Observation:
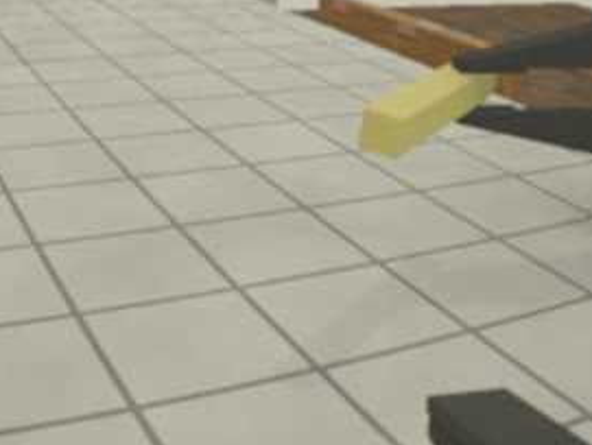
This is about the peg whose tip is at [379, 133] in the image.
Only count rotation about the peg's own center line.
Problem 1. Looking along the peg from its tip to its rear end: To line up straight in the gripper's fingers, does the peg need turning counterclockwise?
Yes
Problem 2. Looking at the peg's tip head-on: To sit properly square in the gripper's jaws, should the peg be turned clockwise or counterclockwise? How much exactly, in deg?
7° counterclockwise
